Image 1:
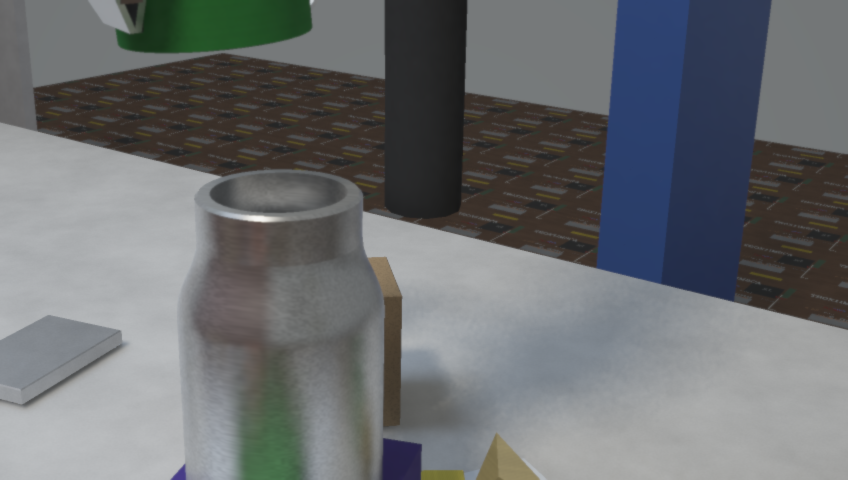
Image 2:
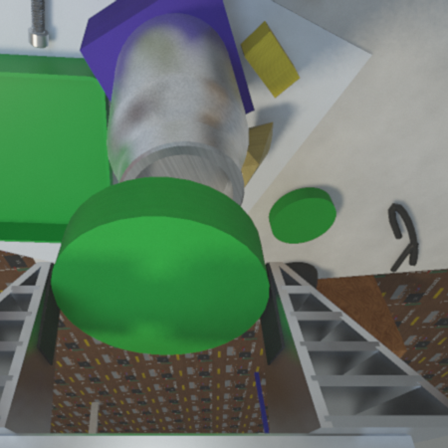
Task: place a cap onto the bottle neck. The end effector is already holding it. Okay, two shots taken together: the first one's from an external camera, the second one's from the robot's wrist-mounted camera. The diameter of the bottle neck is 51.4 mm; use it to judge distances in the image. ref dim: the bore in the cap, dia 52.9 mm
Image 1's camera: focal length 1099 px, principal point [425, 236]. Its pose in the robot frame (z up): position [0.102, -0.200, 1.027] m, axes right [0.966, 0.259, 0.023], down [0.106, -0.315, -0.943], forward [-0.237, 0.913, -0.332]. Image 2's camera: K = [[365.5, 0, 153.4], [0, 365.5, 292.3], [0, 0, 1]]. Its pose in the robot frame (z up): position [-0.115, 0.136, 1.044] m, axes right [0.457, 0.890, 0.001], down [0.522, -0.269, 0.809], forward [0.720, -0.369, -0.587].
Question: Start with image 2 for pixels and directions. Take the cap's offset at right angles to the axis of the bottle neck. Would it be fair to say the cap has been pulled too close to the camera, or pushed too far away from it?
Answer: pulled
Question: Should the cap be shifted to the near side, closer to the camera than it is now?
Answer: No
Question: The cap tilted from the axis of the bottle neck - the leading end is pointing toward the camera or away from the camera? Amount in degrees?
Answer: away, 4°
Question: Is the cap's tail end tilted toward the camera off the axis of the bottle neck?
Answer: yes
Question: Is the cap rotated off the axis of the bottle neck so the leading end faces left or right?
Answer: right
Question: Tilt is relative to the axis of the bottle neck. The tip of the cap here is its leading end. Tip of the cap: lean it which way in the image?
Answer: Left
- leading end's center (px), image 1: [216, 35]
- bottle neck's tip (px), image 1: [279, 191]
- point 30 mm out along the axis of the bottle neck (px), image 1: [276, 95]
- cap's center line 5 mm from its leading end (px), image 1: [214, 18]
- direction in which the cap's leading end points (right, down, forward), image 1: [0.06, 0.94, 0.33]
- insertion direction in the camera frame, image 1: [-0.02, 0.94, 0.33]
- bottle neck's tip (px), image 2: [180, 201]
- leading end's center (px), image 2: [161, 261]
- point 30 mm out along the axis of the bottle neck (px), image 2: [184, 256]
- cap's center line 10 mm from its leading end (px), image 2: [159, 287]
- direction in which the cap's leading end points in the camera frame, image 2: [0.06, -0.77, 0.63]
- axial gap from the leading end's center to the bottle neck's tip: 47 mm
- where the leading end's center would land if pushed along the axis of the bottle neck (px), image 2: [159, 165]
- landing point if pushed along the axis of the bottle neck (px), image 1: [222, 185]
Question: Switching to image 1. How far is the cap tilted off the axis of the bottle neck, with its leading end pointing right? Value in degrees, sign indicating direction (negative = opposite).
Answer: 5
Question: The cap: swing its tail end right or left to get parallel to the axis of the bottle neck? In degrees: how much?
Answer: right, 5°
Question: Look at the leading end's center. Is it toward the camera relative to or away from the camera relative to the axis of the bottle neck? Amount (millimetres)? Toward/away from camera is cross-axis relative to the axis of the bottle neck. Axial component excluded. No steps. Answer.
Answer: away, 8 mm
